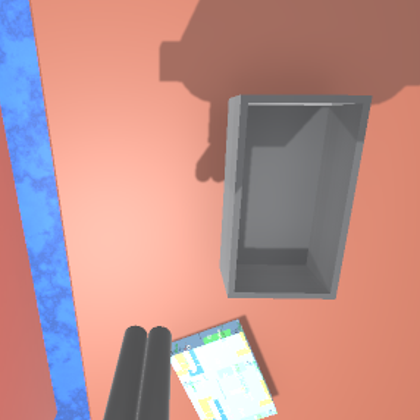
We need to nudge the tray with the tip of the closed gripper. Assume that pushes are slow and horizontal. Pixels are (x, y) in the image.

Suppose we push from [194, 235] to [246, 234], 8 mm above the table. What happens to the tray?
It slides, and turns counterclockwise by about 20° (seen from above).
